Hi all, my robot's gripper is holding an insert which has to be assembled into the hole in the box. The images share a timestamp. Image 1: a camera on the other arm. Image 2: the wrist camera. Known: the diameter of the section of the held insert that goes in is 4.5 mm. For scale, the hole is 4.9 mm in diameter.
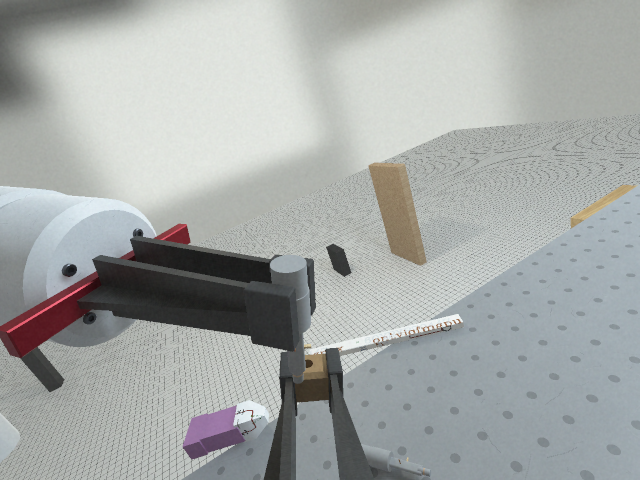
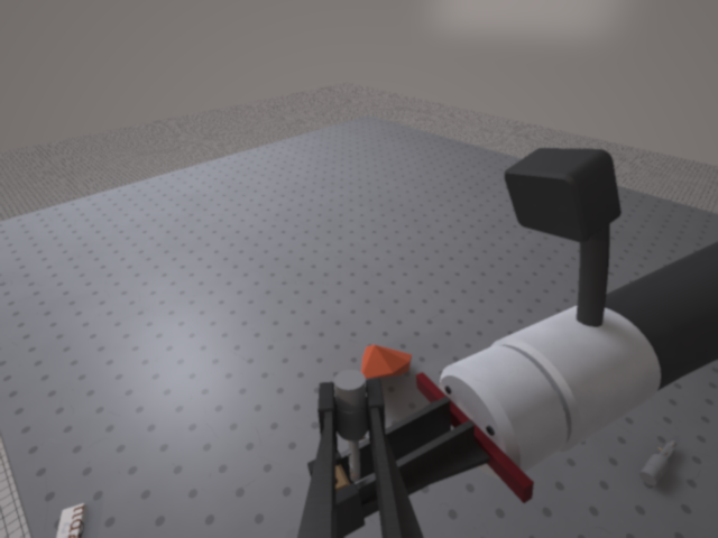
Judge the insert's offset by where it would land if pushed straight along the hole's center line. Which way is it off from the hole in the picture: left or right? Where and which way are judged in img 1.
Left
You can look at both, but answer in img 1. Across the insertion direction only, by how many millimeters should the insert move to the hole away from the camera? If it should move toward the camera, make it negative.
+9.6 mm
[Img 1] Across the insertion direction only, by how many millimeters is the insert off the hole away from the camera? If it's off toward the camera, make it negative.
-9.6 mm
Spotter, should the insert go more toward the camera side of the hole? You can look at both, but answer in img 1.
No
